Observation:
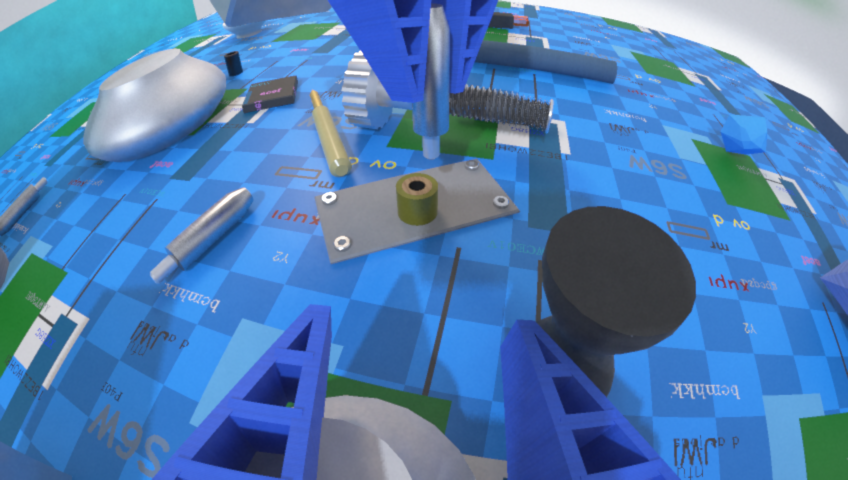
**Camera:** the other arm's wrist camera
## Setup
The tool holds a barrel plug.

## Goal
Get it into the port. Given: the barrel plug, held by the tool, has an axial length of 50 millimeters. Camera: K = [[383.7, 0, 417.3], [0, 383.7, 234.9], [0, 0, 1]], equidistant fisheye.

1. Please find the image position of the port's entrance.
[416, 185]
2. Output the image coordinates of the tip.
[431, 156]
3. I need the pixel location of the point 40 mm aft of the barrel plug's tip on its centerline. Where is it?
[429, 40]
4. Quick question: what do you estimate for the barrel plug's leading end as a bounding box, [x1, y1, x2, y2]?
[425, 153, 436, 159]
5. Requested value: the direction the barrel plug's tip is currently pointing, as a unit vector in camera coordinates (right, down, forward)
[0.03, 0.70, 0.71]
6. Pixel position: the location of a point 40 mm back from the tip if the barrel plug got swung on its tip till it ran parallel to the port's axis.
[431, 40]
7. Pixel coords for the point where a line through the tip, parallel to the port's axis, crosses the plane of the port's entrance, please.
[431, 177]
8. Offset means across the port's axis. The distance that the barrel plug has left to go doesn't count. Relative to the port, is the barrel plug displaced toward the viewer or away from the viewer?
Away from the viewer
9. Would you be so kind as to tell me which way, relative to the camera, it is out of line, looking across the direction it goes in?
Away from the camera
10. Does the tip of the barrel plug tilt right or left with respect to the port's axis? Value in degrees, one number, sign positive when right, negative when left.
0.6
